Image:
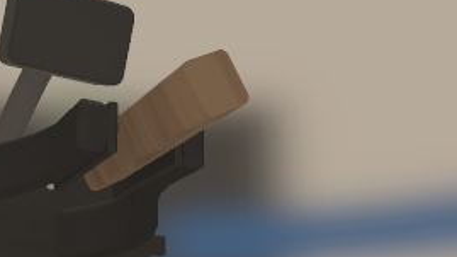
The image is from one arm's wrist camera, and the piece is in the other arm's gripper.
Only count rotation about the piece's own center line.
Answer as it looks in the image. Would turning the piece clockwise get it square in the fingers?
Yes
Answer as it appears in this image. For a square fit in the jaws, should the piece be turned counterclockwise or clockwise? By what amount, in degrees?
Clockwise, 30°
